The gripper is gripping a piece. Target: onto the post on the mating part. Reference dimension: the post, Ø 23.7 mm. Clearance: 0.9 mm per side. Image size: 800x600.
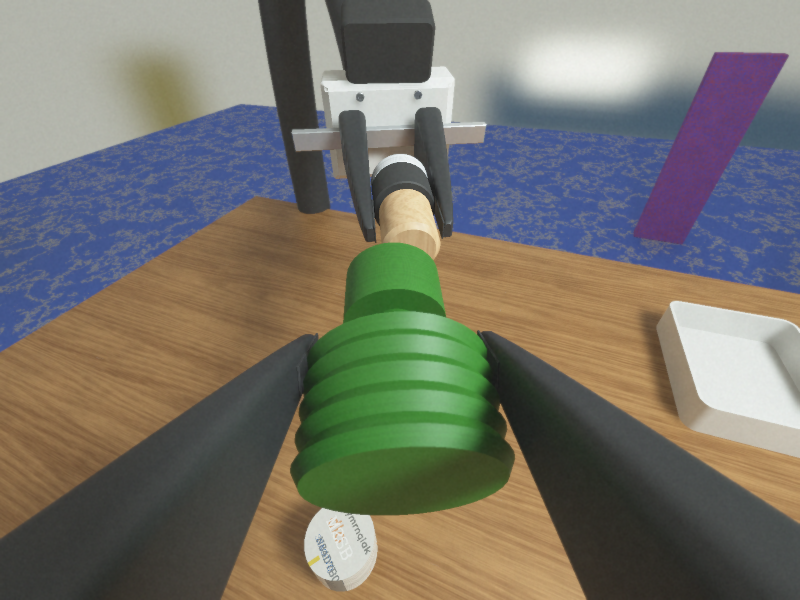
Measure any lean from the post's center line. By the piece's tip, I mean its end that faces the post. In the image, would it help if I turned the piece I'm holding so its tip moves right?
No

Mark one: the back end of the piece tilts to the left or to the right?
left

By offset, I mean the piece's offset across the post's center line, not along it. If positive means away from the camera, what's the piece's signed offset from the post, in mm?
-3.7 mm

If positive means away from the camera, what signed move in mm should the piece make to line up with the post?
+3.7 mm
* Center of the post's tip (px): x=411, y=250
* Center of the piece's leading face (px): x=392, y=278
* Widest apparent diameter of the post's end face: 49 px
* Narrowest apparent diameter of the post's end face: 39 px
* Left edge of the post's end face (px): x=387, y=253
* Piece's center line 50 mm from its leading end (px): x=400, y=410
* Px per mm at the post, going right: 2.5
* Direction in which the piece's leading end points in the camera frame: [-0.05, -0.72, 0.69]
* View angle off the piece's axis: 43°
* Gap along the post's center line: 19.3 mm
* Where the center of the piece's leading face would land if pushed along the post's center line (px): x=388, y=246
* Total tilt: 2°
